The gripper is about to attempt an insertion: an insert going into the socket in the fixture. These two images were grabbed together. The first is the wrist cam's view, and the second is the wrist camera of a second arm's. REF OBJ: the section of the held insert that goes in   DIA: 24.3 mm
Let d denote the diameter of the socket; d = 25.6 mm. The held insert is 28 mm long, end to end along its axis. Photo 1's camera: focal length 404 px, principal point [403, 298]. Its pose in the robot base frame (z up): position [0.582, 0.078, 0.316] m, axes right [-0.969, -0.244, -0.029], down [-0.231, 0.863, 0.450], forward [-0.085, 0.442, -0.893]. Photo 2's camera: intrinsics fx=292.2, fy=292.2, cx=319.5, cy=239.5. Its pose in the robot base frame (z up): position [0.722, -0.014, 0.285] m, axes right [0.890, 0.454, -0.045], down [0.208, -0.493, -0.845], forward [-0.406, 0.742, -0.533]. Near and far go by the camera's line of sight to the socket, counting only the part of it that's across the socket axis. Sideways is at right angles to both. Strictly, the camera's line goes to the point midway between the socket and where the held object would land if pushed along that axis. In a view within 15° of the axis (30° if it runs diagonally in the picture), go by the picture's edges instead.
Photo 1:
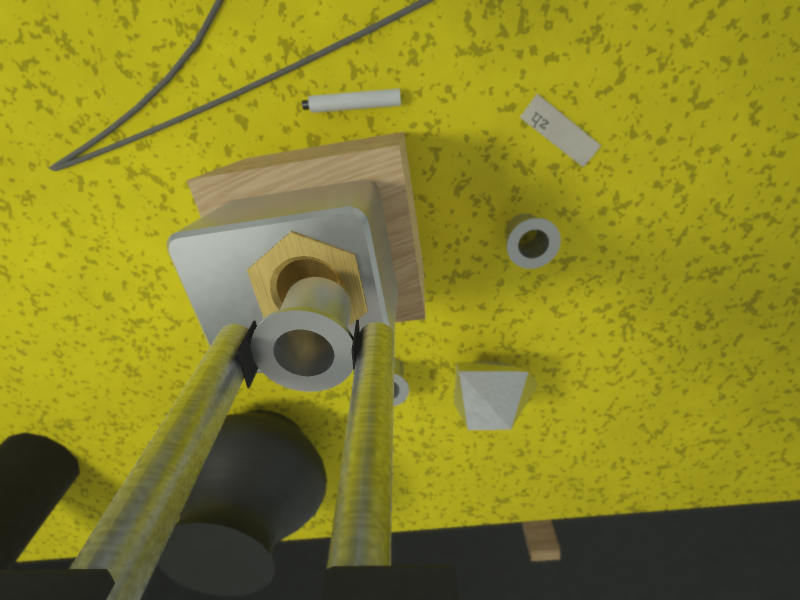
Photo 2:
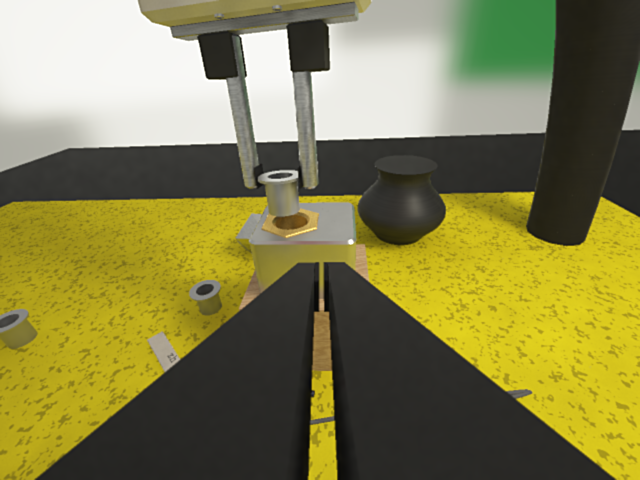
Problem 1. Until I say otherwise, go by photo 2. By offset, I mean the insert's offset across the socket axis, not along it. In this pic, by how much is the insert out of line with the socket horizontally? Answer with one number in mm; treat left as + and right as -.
+4.3 mm
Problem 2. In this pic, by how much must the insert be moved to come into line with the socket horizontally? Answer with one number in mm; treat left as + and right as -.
-4.3 mm
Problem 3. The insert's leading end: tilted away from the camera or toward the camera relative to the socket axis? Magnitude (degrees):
toward, 6 degrees
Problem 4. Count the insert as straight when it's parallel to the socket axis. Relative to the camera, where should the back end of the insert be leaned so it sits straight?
Toward the camera
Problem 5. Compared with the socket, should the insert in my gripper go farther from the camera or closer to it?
It should go closer to the camera.
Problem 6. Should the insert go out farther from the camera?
No
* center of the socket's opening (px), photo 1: [308, 292]
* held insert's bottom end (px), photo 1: [318, 305]
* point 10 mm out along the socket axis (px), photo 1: [301, 304]
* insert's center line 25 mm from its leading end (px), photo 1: [305, 348]
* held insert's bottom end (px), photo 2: [284, 210]
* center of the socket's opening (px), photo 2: [291, 220]
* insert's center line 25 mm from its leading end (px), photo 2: [280, 179]
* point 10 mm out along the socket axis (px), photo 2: [289, 208]
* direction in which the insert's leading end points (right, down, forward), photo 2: [0.06, 0.89, 0.44]
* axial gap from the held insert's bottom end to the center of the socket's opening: 7.0 mm
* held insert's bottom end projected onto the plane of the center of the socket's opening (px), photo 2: [285, 218]
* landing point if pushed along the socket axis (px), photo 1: [322, 297]
